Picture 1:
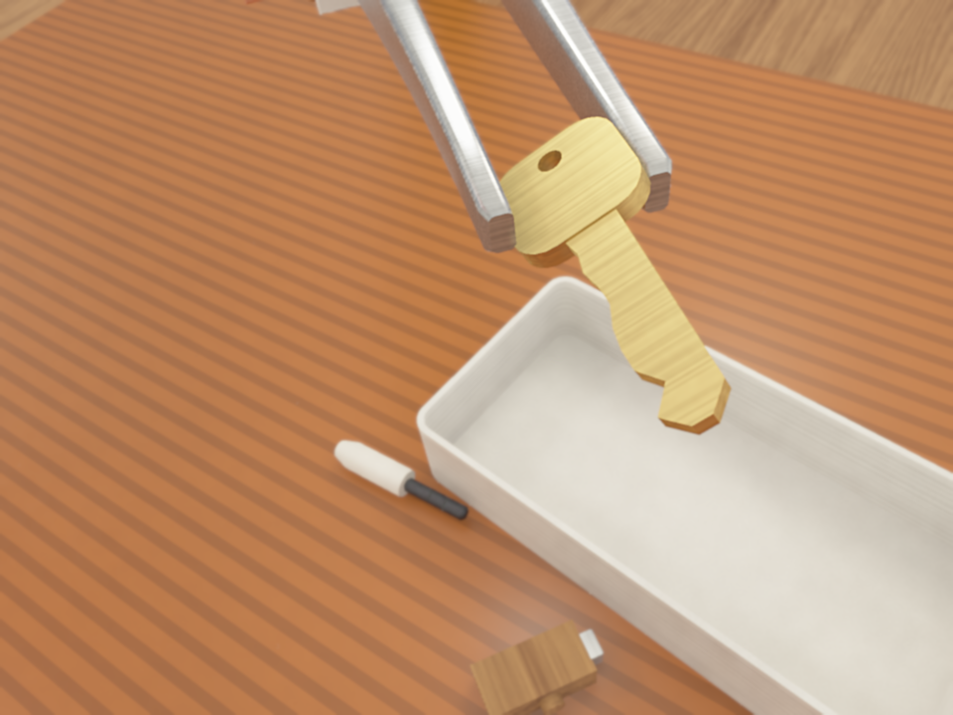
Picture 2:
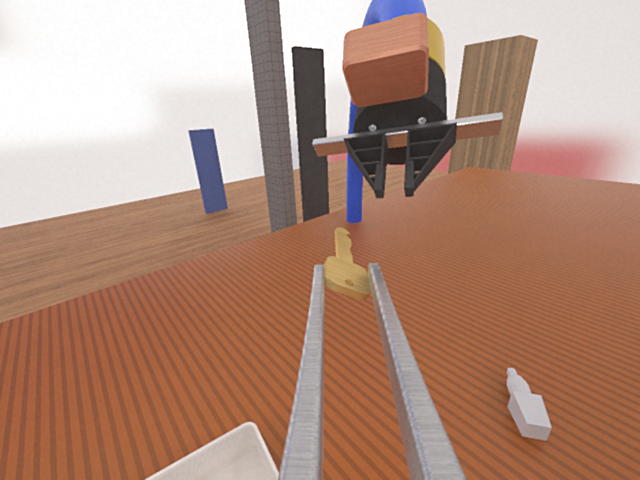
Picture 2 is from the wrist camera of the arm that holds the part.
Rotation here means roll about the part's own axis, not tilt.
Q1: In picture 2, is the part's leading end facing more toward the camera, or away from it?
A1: Away

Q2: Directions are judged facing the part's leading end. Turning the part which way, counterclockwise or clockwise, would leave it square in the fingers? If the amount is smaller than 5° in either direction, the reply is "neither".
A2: Clockwise

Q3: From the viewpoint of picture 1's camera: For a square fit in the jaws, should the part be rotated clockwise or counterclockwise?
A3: Clockwise

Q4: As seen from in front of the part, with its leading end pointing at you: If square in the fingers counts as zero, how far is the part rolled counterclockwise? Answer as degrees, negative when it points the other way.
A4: 26

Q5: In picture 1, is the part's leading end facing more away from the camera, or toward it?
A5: Toward

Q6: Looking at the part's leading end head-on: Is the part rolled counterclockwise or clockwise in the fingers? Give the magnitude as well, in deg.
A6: Counterclockwise, 26°
